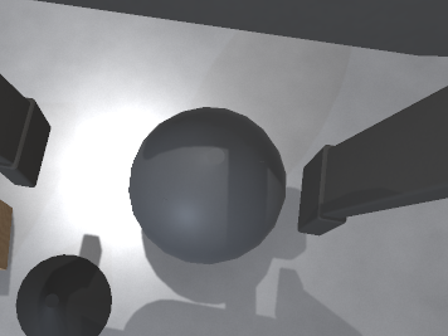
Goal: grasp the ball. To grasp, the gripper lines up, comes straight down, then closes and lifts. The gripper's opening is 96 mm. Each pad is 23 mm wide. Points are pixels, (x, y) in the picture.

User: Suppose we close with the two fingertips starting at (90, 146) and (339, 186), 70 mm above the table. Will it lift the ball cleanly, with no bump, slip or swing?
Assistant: No.
